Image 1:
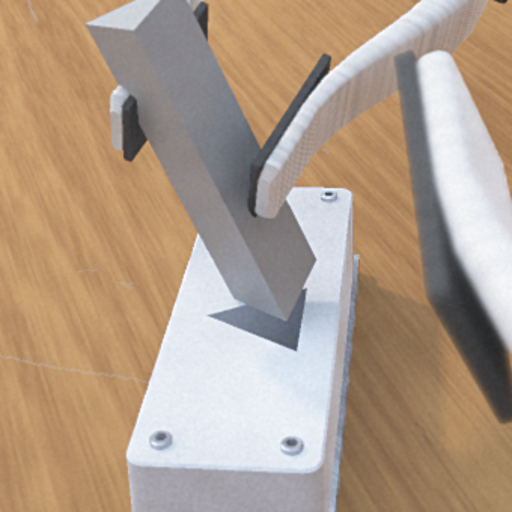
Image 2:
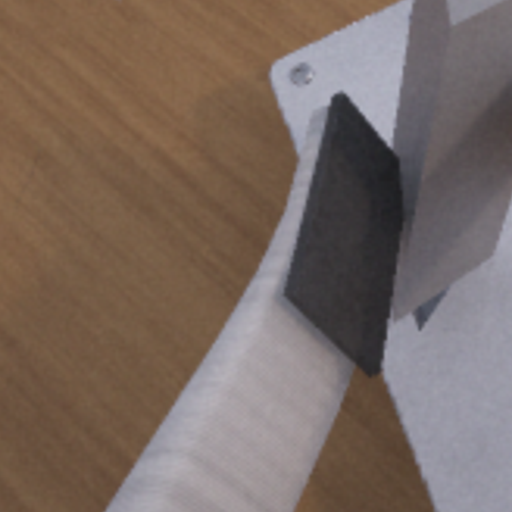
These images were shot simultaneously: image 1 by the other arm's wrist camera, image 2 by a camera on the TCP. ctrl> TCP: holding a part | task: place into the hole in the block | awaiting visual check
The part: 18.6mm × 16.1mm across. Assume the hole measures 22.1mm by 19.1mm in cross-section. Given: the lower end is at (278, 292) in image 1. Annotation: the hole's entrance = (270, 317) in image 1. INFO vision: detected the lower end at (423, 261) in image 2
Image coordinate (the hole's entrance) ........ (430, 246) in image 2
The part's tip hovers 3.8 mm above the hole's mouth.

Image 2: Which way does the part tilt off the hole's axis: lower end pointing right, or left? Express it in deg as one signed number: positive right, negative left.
-18
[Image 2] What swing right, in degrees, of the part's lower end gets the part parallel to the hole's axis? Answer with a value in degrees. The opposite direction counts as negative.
18
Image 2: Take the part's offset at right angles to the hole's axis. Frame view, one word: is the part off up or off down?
down
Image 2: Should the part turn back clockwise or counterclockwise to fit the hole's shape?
counterclockwise
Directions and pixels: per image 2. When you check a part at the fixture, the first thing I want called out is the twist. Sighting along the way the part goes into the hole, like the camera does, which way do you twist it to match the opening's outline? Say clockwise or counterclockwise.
counterclockwise
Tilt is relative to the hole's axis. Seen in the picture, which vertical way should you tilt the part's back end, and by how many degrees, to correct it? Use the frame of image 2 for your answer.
Down, 12°
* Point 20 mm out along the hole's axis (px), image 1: (266, 229)
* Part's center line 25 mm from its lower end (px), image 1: (225, 191)
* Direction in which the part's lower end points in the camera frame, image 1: [0.40, 0.83, 0.38]
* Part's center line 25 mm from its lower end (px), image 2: (443, 169)
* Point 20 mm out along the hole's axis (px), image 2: (398, 203)
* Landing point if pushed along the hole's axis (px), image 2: (429, 268)
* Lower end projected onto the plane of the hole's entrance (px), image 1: (279, 309)
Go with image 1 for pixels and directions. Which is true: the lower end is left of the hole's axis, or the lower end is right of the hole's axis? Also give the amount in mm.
2 mm right
